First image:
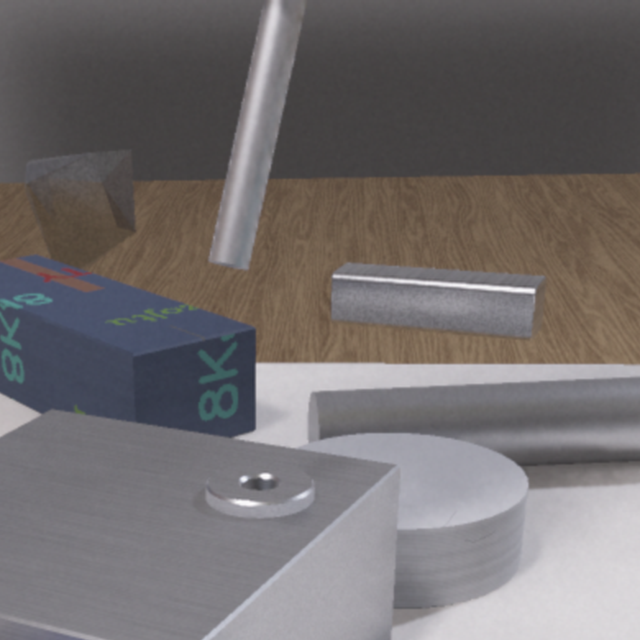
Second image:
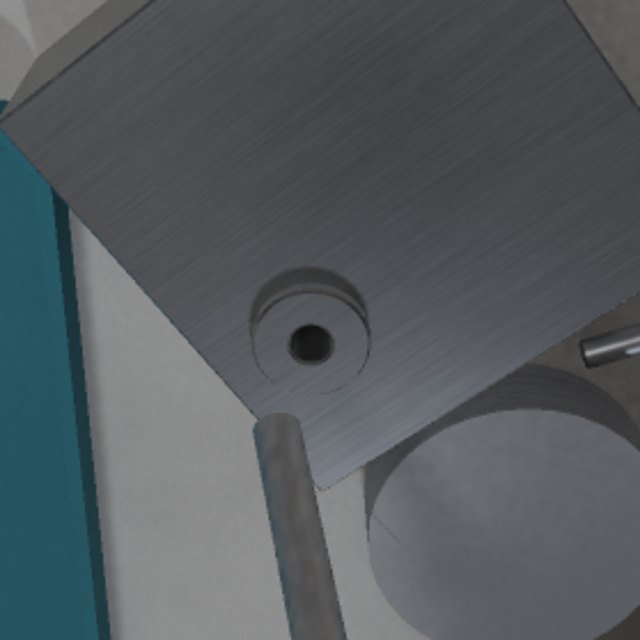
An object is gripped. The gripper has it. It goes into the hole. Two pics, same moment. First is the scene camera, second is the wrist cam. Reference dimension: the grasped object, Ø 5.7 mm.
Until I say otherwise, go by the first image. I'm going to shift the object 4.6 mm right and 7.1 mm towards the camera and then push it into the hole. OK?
No. That move goes the wrong way. Tilt the object's tail end 13° left and 18° towards the camera, pivoting on its leading end. Move the object 4.6 mm right and 7.1 mm away from the camera. Then slide it straight in.
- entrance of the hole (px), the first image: (260, 482)
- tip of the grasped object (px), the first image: (228, 265)
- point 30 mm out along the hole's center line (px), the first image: (260, 292)
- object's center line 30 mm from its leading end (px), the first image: (276, 43)
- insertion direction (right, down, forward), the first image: [0.04, 0.88, 0.47]
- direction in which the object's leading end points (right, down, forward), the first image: [-0.21, 0.96, 0.19]
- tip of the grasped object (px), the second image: (276, 428)
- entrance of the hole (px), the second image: (311, 344)
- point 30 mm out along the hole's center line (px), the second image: (313, 455)
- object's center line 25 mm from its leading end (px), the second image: (312, 608)
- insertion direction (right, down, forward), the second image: [0.04, -0.43, 0.90]
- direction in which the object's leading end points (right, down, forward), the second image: [-0.13, -0.70, 0.70]
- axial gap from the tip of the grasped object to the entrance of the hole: 35.7 mm
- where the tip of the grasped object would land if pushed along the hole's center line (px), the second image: (280, 299)
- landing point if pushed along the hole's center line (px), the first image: (230, 499)
